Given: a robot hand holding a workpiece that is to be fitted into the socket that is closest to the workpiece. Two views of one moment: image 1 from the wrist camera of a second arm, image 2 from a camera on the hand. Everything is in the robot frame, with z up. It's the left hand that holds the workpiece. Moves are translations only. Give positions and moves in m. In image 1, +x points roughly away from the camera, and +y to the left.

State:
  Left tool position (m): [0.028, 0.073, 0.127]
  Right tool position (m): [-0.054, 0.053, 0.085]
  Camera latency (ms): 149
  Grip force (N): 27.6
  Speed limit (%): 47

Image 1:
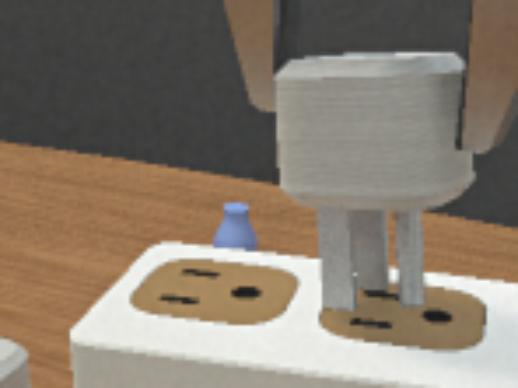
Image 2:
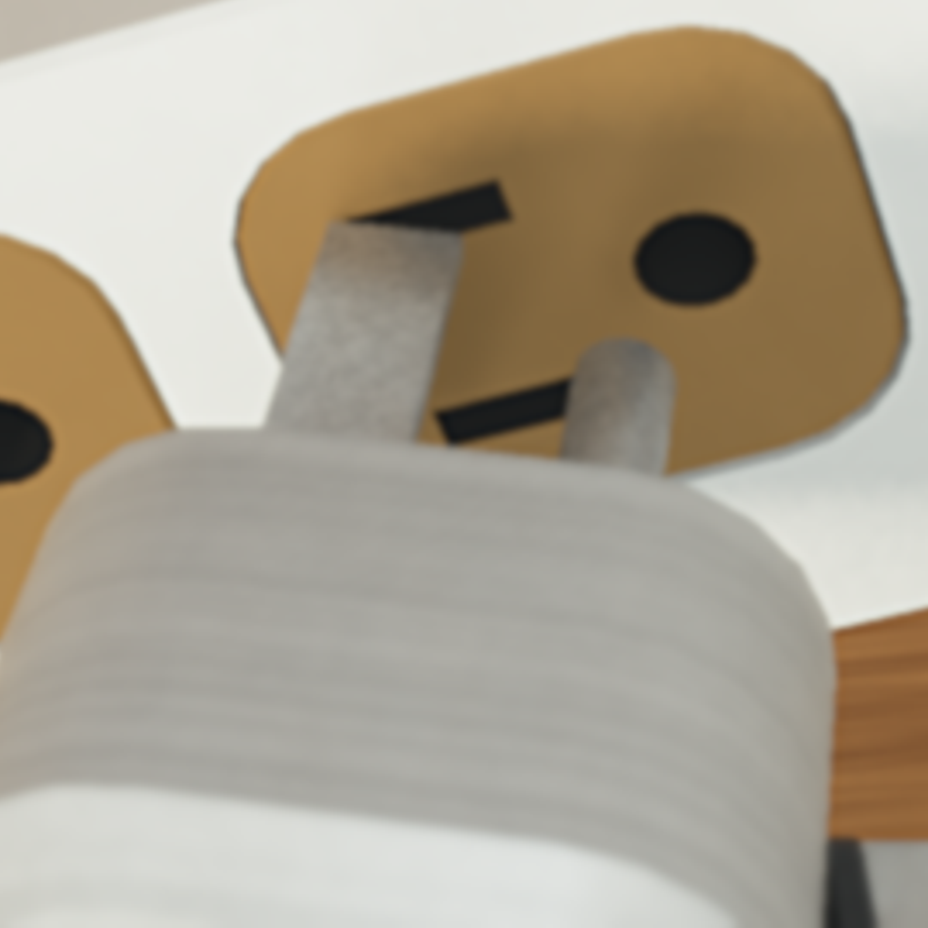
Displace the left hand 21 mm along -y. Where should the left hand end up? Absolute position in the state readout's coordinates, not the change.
[0.028, 0.052, 0.127]
